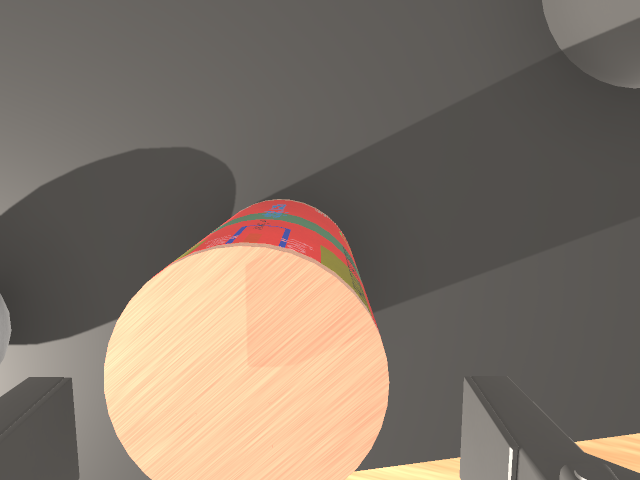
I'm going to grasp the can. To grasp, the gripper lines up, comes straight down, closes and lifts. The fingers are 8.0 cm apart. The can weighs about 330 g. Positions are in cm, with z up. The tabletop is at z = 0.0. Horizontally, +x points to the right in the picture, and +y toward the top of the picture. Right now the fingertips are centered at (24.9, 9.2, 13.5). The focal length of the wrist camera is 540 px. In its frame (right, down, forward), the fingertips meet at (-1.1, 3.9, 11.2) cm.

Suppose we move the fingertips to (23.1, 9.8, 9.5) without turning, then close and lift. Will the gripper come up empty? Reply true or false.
true
